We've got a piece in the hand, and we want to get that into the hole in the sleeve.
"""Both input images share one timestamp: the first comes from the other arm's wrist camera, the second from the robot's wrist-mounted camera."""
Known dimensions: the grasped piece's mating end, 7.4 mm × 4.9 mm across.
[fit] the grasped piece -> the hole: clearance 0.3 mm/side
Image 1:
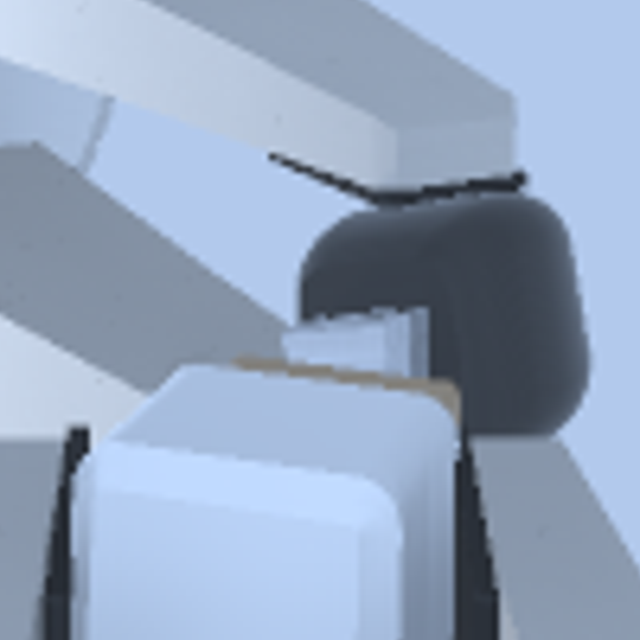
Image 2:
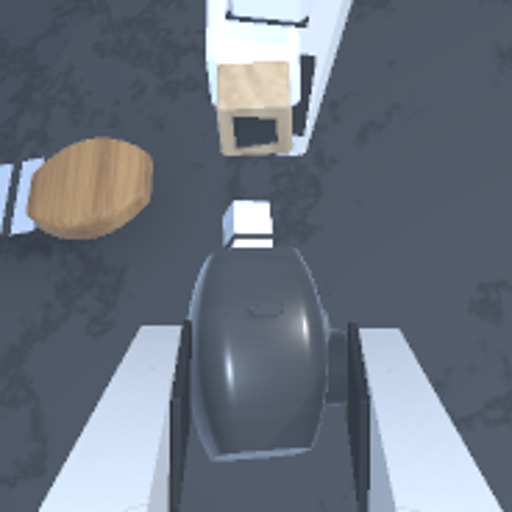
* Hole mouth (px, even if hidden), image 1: (342, 464)
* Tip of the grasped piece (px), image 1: (337, 372)
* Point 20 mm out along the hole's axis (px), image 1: (417, 367)
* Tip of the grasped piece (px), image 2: (246, 207)
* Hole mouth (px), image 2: (255, 131)
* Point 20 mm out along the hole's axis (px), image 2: (258, 280)
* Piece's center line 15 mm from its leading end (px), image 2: (254, 339)
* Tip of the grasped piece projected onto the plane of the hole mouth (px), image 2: (245, 119)
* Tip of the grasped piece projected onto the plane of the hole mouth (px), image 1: (285, 431)
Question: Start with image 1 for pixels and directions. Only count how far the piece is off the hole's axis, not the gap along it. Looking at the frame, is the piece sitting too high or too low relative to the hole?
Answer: Too high
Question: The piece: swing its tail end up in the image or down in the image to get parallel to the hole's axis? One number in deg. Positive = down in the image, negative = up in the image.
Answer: -2.9
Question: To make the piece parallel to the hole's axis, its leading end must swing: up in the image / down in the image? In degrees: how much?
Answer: 2.9 deg down
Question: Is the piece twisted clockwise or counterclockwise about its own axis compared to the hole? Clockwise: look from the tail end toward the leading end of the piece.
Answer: Clockwise
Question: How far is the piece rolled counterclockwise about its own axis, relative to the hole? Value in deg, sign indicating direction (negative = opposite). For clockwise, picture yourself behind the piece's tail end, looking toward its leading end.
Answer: -13.4
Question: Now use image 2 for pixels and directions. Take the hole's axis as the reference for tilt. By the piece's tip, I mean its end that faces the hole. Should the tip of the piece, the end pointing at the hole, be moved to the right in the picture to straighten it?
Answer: Yes
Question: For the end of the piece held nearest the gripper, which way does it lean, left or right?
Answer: right
